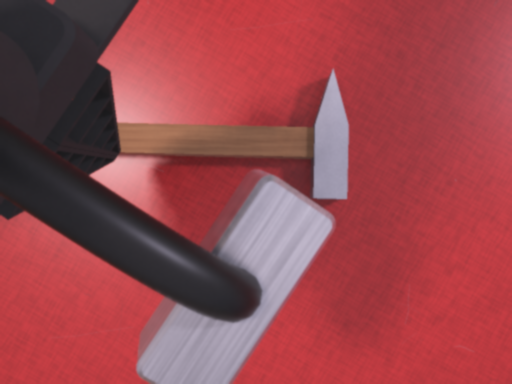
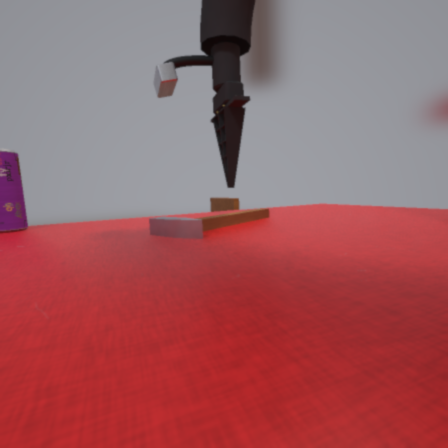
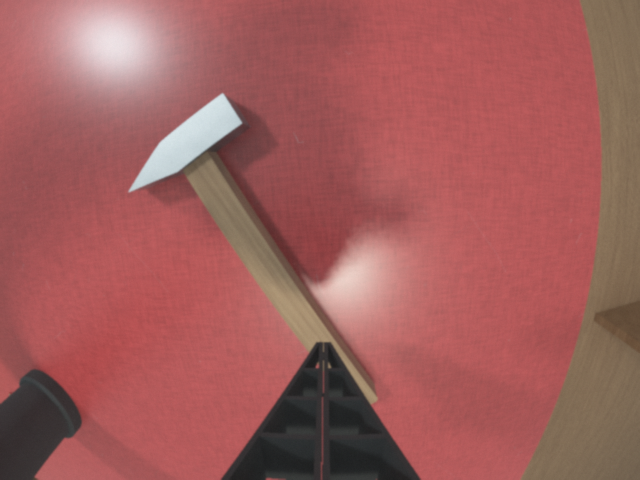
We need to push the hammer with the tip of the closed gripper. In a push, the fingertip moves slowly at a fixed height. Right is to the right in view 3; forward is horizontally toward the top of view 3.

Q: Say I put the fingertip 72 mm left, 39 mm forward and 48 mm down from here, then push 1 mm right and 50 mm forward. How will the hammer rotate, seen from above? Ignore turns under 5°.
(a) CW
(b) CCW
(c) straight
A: b
